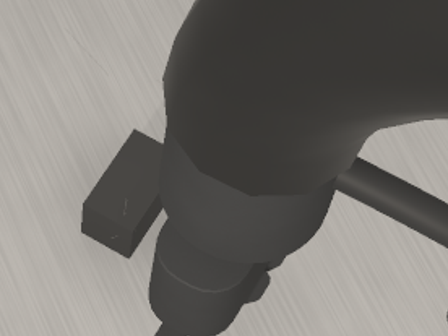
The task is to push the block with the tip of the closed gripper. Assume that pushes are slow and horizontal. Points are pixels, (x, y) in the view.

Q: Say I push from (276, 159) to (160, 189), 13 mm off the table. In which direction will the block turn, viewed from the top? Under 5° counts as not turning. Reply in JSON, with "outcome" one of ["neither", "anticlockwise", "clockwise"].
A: {"outcome": "anticlockwise"}
